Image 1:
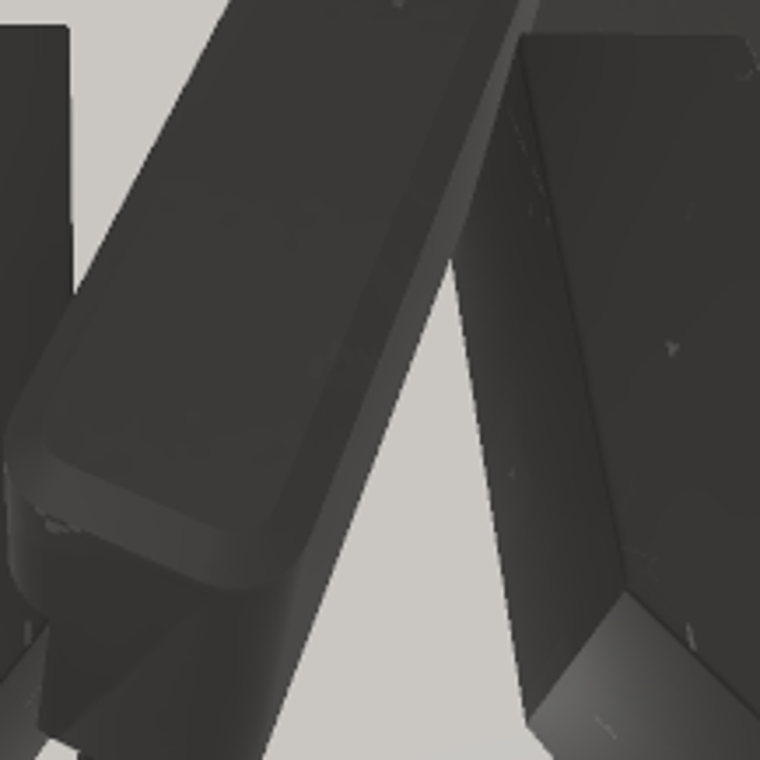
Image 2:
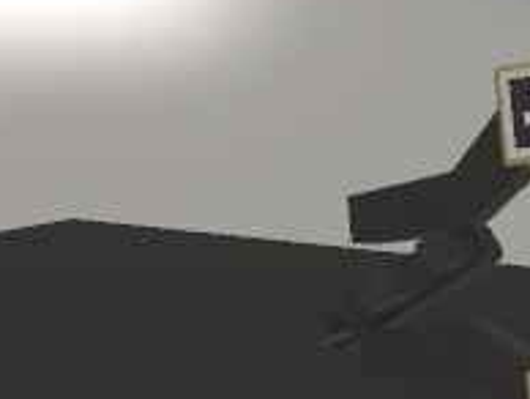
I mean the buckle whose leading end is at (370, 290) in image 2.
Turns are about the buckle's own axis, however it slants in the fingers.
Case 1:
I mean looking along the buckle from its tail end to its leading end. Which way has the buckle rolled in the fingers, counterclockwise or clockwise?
clockwise

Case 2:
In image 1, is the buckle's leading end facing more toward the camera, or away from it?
away

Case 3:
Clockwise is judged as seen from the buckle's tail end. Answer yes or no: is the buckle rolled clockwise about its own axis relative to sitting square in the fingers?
yes

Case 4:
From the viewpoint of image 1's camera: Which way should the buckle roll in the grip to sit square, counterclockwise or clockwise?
counterclockwise
